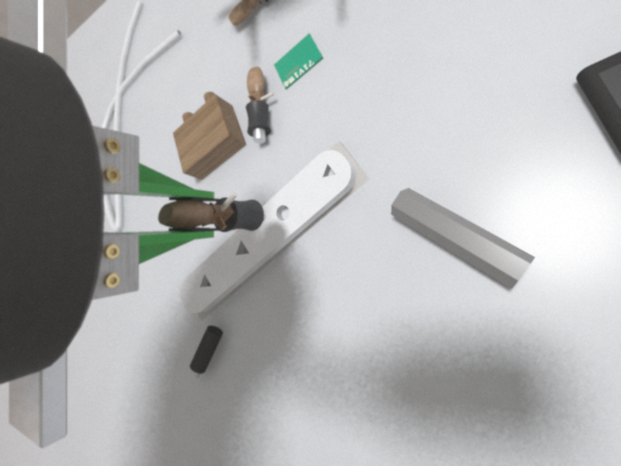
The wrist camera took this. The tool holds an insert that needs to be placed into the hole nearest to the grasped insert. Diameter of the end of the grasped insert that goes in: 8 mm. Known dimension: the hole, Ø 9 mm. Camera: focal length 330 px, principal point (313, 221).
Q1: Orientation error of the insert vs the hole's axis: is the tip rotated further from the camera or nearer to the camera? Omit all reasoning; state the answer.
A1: Nearer

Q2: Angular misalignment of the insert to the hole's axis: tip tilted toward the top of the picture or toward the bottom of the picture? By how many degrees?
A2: 3° up

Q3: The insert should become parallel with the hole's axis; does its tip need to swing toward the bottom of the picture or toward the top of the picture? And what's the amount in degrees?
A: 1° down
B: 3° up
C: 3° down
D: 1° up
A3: C

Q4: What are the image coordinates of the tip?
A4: (260, 215)

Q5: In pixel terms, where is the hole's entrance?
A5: (282, 212)

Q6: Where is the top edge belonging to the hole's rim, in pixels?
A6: (283, 205)

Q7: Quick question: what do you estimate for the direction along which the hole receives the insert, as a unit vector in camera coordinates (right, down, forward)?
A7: [0.40, 0.03, 0.91]

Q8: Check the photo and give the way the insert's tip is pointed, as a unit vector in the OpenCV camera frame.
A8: [0.50, -0.01, 0.87]

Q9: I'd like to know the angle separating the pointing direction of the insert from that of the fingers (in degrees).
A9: 0

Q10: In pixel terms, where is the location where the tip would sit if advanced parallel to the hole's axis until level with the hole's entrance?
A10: (282, 217)

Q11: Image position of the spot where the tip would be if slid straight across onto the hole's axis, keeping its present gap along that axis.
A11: (260, 210)

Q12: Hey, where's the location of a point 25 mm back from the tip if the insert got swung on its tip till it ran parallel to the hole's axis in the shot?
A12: (229, 212)
